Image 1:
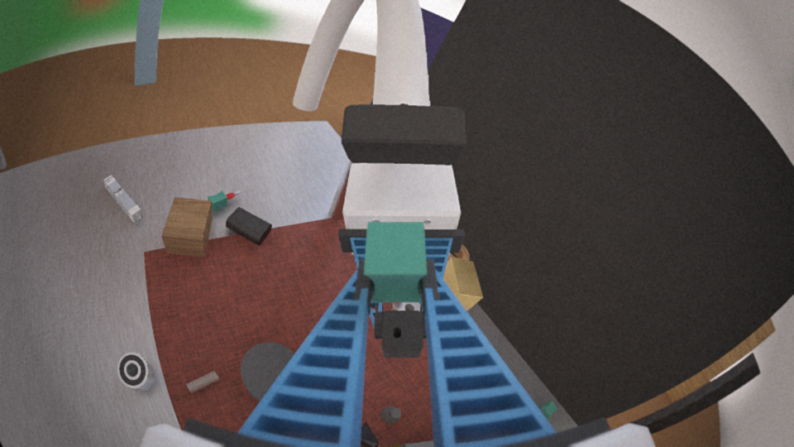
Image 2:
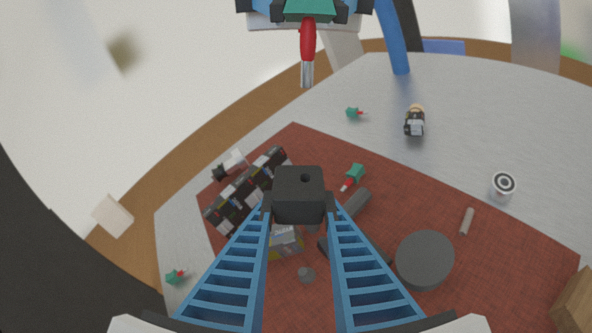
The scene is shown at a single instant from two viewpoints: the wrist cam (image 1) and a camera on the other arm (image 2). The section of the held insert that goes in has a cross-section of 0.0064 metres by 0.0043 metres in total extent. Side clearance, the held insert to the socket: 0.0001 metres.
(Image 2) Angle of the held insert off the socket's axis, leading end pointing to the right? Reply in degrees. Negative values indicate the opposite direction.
-1
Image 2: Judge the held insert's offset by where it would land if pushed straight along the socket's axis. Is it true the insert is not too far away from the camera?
No
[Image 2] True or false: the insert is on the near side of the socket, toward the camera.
False
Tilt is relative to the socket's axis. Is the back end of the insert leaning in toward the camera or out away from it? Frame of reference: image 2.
away
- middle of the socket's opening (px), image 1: (397, 332)
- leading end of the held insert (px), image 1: (397, 303)
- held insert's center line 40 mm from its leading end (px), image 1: (396, 261)
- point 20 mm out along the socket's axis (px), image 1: (397, 318)
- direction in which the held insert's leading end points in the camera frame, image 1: [-0.01, 0.58, 0.81]
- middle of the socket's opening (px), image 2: (305, 177)
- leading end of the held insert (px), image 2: (306, 87)
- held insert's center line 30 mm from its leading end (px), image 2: (308, 7)
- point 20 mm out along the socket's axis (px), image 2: (306, 138)
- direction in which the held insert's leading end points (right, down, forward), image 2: [-0.02, 0.89, 0.45]
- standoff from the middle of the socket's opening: 40 mm
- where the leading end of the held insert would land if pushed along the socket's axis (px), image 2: (304, 175)
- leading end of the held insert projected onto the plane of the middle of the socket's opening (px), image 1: (397, 334)
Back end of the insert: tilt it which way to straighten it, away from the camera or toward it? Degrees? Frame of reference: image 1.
Away from the camera, 8°
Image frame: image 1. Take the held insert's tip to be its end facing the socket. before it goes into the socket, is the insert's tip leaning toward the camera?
no
